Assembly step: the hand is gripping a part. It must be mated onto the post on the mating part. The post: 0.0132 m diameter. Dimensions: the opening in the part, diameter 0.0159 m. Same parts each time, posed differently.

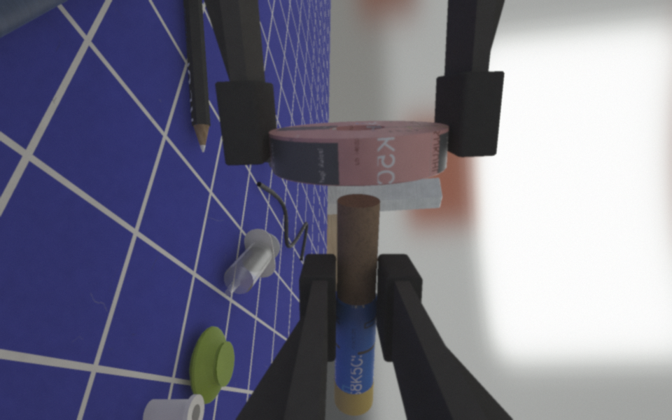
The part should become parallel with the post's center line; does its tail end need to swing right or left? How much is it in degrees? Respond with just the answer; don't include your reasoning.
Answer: 2° right
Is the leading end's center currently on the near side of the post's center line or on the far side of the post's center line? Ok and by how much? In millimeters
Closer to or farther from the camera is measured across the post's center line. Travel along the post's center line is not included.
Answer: 0.7 mm to the near side
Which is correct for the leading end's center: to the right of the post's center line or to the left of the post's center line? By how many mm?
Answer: 0.5 mm left
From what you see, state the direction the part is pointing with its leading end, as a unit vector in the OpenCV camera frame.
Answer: [0.04, 0.95, 0.31]

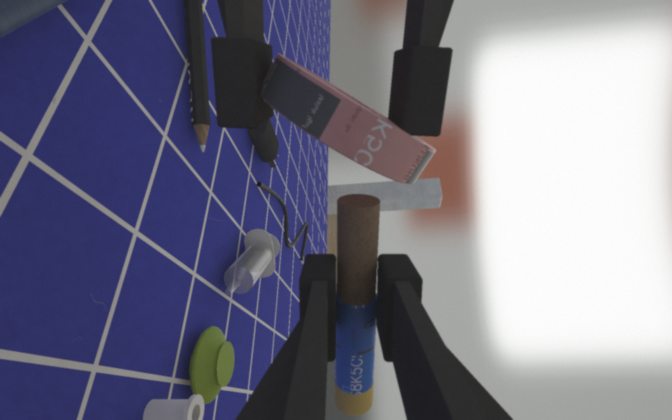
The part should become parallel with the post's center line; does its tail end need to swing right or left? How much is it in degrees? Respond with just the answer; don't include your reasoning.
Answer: 30° left
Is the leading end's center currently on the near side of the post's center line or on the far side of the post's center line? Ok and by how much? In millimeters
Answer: 0.8 mm to the near side
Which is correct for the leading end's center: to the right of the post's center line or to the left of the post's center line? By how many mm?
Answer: 6.0 mm left
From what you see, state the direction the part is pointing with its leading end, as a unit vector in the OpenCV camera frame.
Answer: [-0.50, 0.81, 0.30]

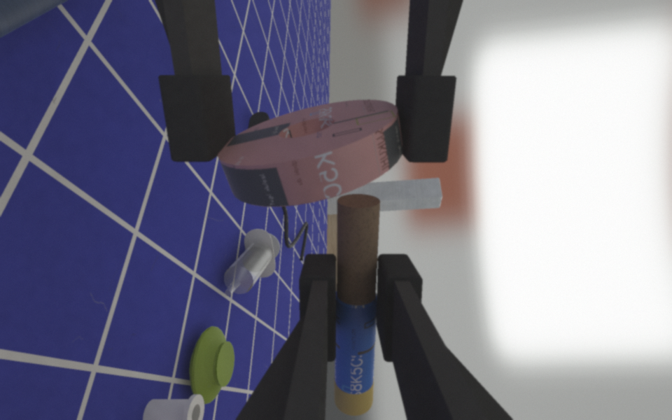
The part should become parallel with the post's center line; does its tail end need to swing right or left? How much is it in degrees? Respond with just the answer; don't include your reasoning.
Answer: 13° right
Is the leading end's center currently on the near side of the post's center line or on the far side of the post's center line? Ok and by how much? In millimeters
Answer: 2.3 mm to the near side
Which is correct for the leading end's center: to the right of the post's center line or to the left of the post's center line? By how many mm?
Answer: 12.7 mm left
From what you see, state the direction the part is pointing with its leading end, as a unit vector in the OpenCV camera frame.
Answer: [0.22, 0.86, 0.46]
